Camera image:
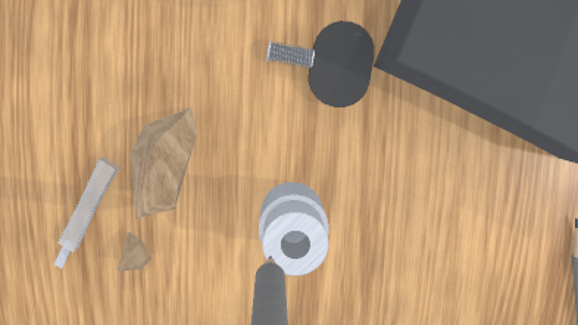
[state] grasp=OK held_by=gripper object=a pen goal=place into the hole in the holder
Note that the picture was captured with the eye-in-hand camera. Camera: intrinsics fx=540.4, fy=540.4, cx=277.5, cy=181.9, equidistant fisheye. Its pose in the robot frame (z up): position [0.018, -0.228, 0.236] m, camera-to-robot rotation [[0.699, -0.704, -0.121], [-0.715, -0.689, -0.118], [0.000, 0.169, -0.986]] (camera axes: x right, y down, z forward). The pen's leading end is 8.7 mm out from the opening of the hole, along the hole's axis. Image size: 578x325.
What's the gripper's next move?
Move the pen 9 mm right and 2 mm towards the camera. Then push it straight in.

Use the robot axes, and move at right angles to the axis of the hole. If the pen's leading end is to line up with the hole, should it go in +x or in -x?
+x

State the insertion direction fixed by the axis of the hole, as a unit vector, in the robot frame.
[0.00, 0.00, -1.00]

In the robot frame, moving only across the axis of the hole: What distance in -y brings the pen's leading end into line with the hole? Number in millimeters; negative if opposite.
+5

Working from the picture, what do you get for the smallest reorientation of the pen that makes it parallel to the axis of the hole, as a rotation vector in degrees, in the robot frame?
[0, -1, 0]

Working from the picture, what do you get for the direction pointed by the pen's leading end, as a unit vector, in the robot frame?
[-0.01, 0.00, -1.00]
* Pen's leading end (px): [270, 257]
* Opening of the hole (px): [295, 244]
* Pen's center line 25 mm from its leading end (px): [270, 282]
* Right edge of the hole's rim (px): [310, 244]
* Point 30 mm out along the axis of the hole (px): [298, 272]
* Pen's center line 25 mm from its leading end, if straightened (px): [269, 282]
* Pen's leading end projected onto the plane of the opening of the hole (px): [270, 249]
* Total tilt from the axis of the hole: 0.6 degrees
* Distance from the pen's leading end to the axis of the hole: 9 mm
